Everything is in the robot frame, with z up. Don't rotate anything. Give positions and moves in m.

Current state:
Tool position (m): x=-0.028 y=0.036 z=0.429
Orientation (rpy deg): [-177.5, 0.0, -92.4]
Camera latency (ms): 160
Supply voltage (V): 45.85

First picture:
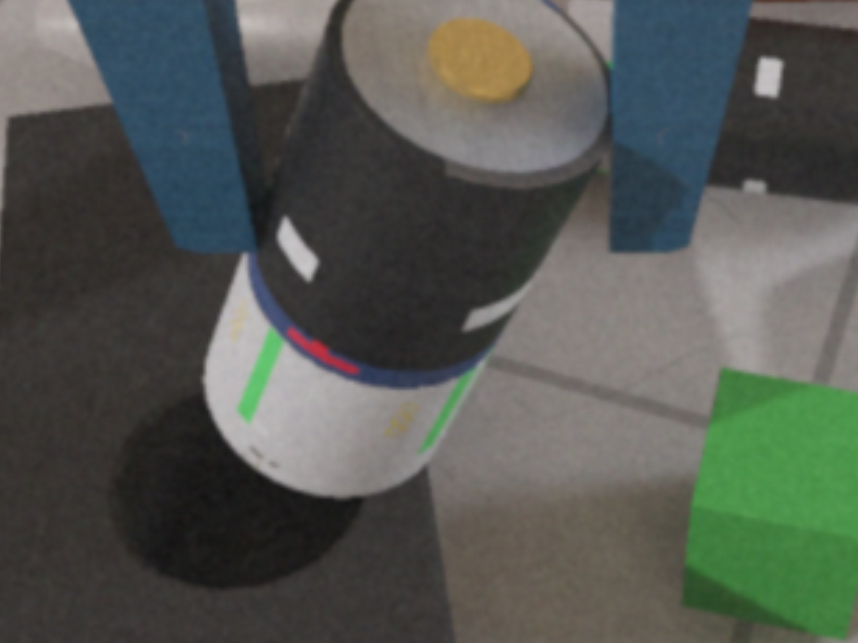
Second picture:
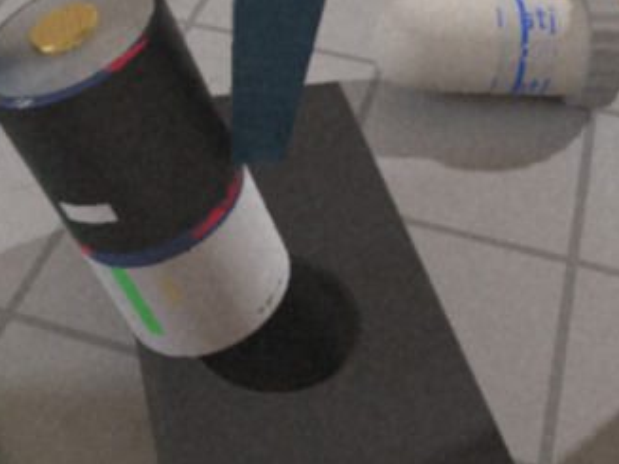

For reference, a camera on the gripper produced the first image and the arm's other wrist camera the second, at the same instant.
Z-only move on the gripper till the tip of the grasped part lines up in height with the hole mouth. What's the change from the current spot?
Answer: x=0.000 y=0.000 z=-0.011

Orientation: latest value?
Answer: [-177.5, 0.0, -92.4]
